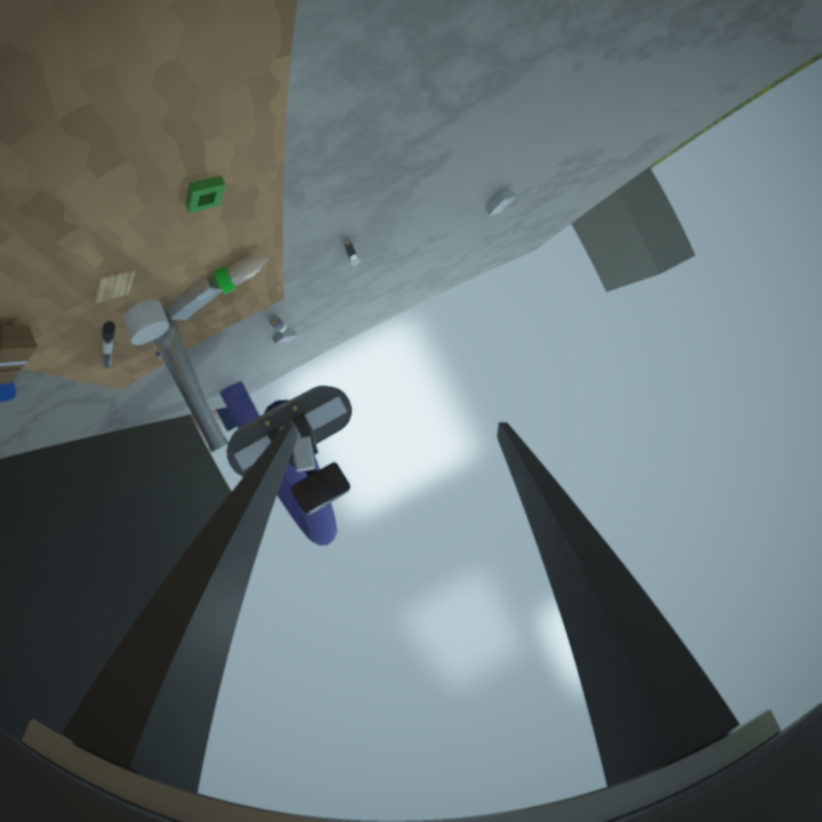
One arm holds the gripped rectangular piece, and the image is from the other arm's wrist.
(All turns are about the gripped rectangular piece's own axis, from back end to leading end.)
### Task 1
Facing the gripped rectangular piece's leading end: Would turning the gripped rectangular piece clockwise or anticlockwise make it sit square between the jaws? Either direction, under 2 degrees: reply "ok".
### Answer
Anticlockwise
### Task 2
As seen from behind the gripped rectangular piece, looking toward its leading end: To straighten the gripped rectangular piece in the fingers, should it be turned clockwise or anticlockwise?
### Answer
Clockwise
